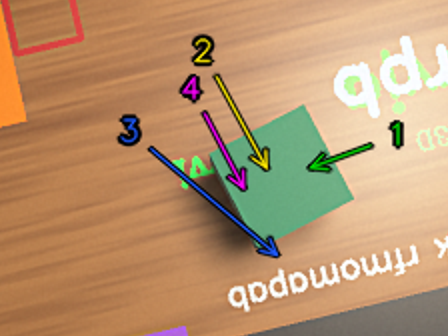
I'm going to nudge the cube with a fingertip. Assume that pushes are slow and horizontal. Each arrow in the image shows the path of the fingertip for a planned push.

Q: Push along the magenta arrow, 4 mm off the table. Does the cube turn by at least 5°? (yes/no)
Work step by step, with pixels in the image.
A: The push goes from (204, 113) to (243, 187).
In the image, it goes mostly down.
The center of mass is at (277, 180).
The push's line passes left of the center of mass.
Pushing down, left of the center of mass, turns it counterclockwise.
Answer: yes
